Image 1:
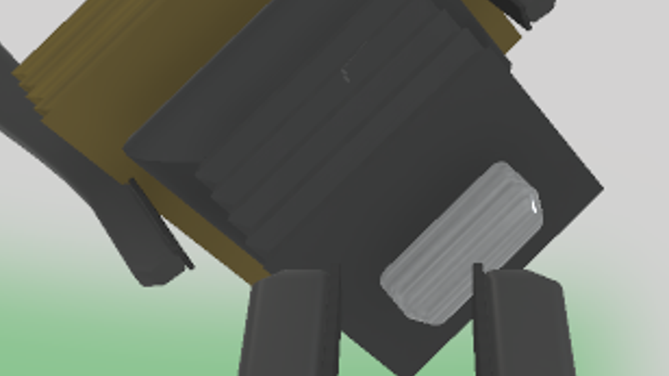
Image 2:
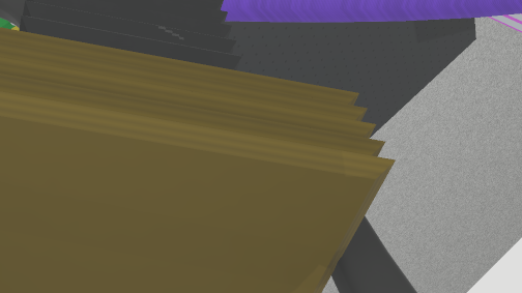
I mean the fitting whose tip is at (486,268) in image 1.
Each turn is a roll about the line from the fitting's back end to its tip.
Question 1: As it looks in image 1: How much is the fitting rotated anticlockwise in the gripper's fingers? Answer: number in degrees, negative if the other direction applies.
+12
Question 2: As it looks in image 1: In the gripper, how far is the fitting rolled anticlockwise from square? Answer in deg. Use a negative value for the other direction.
+12
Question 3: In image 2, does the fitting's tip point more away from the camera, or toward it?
away
